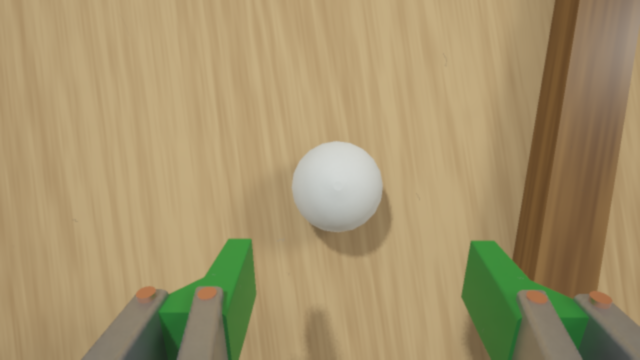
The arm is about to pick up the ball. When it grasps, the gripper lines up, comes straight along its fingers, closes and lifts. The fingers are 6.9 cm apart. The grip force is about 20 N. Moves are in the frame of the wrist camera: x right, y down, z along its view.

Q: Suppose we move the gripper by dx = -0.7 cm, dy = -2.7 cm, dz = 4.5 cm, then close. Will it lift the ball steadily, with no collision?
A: Yes.

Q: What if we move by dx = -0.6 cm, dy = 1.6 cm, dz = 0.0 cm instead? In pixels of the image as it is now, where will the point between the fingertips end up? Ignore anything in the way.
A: (342, 319)

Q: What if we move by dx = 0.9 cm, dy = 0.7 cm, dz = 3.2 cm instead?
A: (373, 269)
